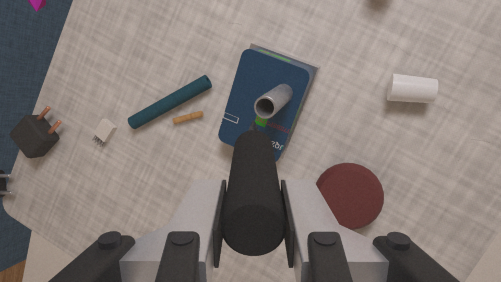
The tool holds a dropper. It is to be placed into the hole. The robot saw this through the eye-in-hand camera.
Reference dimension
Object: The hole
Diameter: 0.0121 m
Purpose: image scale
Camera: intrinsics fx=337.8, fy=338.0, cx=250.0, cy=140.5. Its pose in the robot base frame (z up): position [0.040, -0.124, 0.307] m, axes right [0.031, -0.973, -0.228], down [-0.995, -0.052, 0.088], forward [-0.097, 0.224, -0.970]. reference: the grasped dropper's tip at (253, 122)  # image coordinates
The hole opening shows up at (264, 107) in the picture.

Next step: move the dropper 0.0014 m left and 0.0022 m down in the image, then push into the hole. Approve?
Not yet. That move goes the wrong way. Tilt the dropper's rear end 17° left, pivoting on its tip. Shift the dropper 0.0014 m left and 0.0022 m up in the image. Then push it straight in.
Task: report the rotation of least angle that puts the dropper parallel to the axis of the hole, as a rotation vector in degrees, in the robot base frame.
[-17, 0, -4]
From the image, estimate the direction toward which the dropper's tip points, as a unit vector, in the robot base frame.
[0.21, 0.22, -0.95]
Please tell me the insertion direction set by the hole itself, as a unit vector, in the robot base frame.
[0.21, -0.08, -0.97]
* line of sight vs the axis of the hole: 19°
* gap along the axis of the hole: 0.0295 m
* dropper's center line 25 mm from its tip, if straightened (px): (238, 134)
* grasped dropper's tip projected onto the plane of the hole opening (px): (266, 111)
